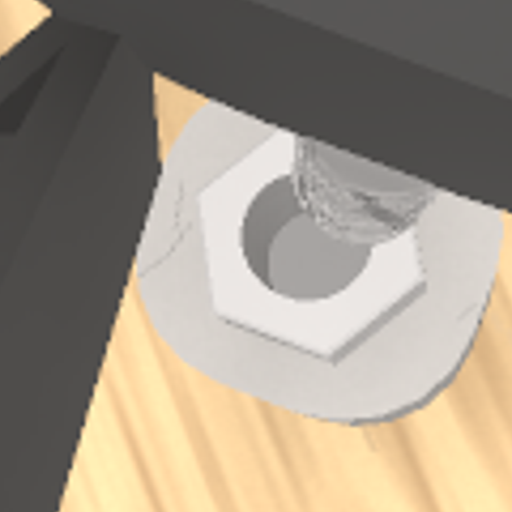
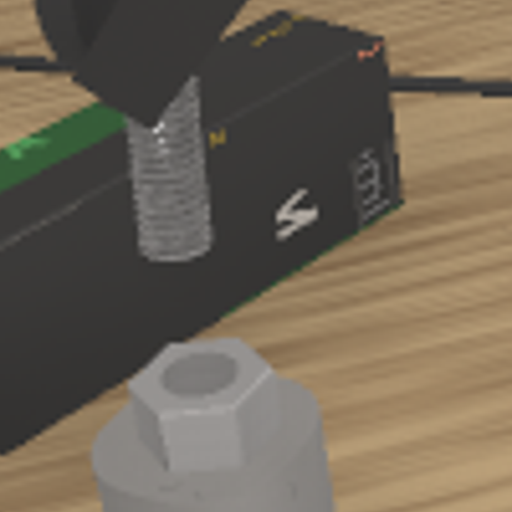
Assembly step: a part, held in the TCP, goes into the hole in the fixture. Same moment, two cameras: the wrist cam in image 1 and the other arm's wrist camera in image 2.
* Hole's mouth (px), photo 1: [307, 235]
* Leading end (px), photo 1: [363, 177]
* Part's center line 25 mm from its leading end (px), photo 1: [386, 116]
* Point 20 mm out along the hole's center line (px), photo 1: [281, 194]
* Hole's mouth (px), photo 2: [200, 374]
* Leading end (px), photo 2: [176, 246]
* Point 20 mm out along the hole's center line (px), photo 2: [175, 247]
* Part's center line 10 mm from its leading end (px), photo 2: [169, 177]
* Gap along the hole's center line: 17.0 mm
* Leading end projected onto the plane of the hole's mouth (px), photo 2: [196, 351]
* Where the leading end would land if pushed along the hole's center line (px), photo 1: [374, 214]
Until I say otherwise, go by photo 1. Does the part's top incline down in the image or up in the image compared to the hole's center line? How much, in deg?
2° down
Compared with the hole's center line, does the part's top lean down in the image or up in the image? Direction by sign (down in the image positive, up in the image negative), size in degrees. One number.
2
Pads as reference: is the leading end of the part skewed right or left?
Left
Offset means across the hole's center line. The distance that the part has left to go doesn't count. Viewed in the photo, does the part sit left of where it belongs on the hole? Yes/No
No
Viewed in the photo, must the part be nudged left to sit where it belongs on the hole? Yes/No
Yes
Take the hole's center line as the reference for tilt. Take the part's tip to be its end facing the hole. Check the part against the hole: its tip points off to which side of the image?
Left
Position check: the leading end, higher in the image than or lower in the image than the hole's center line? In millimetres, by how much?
1.8 mm higher
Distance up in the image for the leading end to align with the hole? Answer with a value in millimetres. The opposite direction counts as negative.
-1.8
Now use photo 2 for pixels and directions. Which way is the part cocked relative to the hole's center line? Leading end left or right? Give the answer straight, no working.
Left
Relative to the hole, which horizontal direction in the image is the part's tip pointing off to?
Left
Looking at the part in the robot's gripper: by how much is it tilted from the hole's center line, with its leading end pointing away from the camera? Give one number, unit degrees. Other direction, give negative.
-5
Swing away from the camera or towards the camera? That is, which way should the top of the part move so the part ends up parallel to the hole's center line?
Towards
